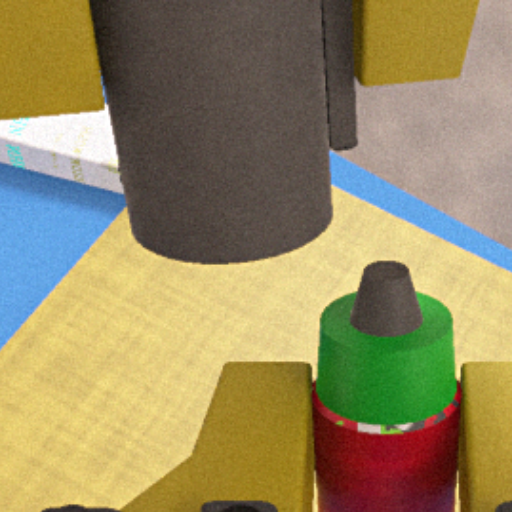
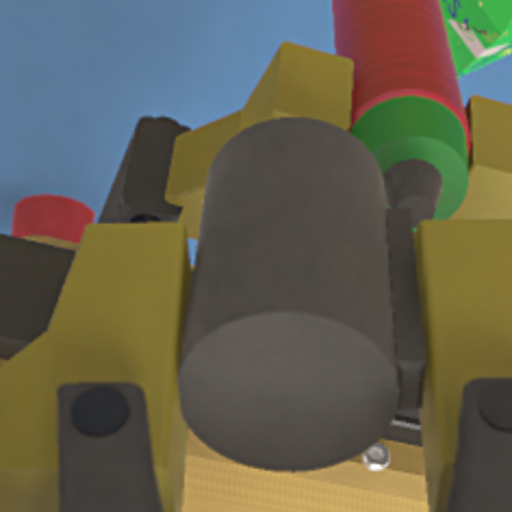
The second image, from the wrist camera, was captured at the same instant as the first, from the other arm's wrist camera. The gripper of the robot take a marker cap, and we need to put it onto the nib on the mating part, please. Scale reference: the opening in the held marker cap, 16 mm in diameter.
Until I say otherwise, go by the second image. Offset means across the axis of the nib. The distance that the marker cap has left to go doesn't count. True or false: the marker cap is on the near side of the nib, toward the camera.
True
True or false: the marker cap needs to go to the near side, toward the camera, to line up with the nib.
False
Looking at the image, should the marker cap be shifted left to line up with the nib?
No
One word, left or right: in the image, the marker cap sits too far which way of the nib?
left
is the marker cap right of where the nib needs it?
no
